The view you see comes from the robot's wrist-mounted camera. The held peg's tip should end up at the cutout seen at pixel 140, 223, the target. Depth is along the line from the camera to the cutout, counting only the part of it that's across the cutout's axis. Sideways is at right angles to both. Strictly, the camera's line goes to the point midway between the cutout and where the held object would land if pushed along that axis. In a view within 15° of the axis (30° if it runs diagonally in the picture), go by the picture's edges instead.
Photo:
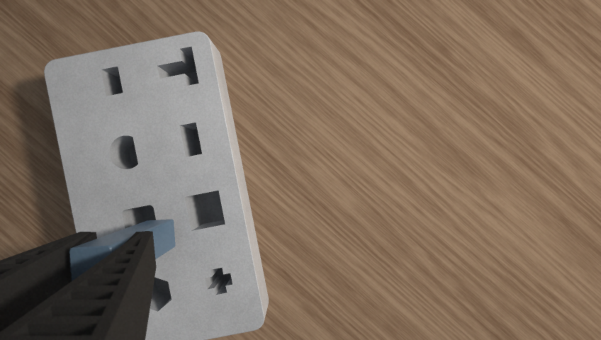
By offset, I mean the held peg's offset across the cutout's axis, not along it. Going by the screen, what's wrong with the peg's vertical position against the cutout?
It's low
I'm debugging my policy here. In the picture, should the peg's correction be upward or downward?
Upward
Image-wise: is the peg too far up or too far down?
Too far down
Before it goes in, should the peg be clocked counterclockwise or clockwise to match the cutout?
counterclockwise
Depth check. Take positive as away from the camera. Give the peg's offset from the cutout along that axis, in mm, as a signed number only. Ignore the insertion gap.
-7.9
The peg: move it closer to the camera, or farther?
Farther
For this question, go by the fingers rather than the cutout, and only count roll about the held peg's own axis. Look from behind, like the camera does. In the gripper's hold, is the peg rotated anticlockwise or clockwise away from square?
It's rotated anticlockwise by 3.3 degrees.
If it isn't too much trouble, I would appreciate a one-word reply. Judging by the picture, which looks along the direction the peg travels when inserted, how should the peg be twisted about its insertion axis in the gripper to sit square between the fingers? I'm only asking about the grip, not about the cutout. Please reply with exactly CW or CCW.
CW
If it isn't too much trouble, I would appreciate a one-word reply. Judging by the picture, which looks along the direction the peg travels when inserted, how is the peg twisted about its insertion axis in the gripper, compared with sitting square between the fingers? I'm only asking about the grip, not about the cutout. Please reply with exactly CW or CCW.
CCW
